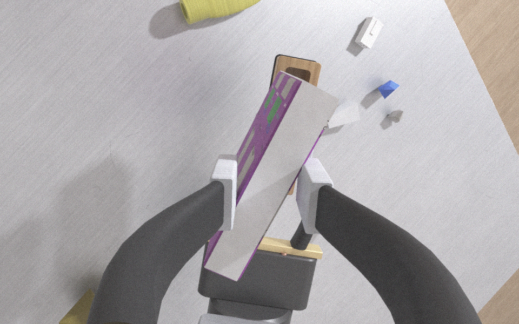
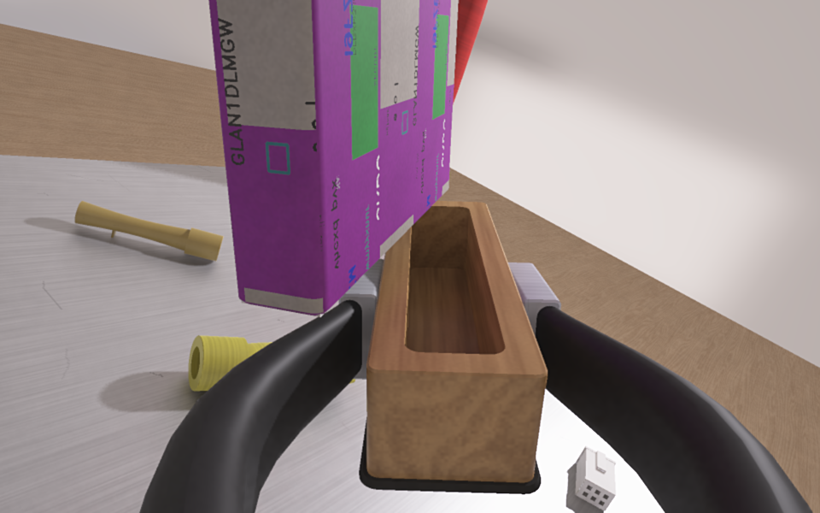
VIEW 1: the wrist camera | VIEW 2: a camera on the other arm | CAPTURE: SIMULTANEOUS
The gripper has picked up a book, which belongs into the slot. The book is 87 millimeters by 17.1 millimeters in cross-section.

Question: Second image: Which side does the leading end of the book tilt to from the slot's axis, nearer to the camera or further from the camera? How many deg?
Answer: 0°
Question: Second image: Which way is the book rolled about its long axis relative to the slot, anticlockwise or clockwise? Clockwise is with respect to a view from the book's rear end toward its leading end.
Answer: Clockwise
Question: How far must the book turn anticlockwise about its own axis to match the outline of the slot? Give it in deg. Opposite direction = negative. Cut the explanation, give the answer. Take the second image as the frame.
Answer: 17
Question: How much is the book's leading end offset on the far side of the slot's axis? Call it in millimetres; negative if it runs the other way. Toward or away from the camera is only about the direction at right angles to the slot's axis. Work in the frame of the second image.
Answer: -3.0
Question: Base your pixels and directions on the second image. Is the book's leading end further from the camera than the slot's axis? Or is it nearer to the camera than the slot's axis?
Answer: Nearer
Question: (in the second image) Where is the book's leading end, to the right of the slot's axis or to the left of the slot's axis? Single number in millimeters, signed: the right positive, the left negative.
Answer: -18.2
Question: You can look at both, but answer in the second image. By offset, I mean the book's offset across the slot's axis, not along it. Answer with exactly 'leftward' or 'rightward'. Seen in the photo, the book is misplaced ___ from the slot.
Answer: leftward
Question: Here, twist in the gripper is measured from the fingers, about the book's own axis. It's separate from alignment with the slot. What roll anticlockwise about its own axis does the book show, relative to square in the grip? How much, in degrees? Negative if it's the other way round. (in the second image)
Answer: -24
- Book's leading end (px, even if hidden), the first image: [261, 131]
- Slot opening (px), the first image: [286, 129]
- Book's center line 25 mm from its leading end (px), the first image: [262, 139]
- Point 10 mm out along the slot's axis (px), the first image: [287, 132]
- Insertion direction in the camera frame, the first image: [-0.01, -0.28, 0.96]
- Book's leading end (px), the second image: [371, 231]
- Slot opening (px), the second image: [445, 258]
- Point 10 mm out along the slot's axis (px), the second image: [447, 219]
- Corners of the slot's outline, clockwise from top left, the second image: [412, 205], [468, 206], [507, 355], [403, 351]
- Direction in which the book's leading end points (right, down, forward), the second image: [-0.02, 0.93, 0.38]
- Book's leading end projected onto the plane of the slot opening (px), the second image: [371, 261]
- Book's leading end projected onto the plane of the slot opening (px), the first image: [261, 129]
